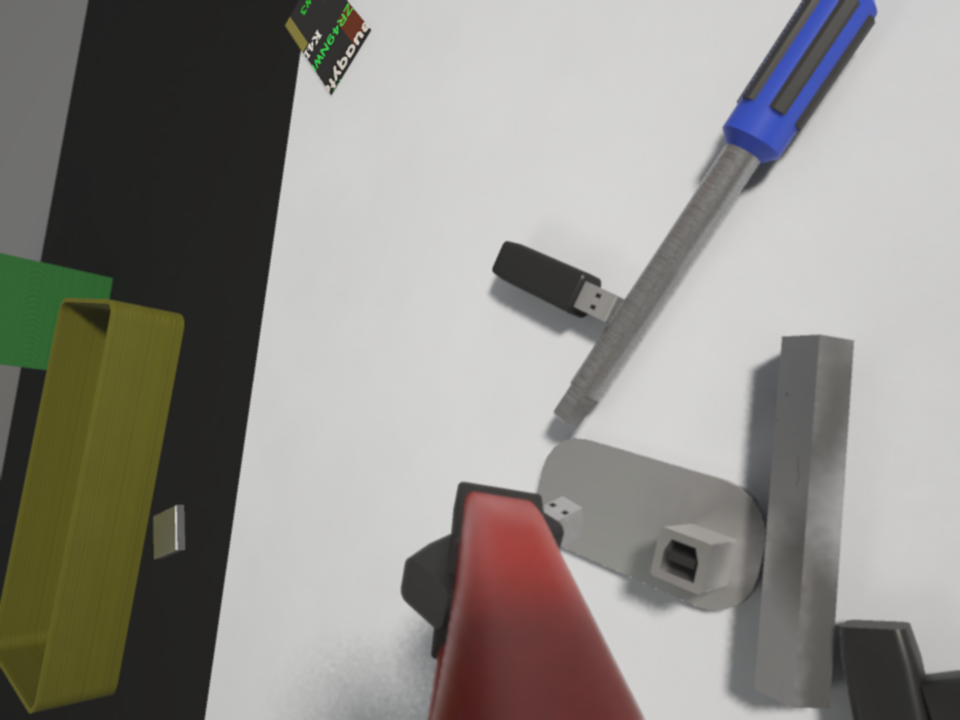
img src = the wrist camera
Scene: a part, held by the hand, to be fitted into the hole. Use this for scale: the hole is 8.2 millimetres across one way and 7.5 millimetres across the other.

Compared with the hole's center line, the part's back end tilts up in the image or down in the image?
Down

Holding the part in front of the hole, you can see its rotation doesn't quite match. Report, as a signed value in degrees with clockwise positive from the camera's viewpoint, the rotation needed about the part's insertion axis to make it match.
-11 degrees

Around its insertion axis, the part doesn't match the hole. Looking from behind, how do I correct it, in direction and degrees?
Counter-clockwise by 11°
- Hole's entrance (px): (680, 559)

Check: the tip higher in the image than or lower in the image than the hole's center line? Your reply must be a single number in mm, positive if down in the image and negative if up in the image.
-12.7

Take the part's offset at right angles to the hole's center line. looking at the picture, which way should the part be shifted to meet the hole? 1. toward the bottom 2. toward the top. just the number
1
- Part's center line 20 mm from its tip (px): (515, 543)
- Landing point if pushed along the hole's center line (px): (595, 513)
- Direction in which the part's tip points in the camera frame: [0.67, -0.13, 0.73]

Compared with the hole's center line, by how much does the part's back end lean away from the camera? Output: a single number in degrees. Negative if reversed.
+6

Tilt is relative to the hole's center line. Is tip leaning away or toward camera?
toward
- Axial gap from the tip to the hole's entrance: 12.0 mm
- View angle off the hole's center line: 24 degrees
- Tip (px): (569, 514)

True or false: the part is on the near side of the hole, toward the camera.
False
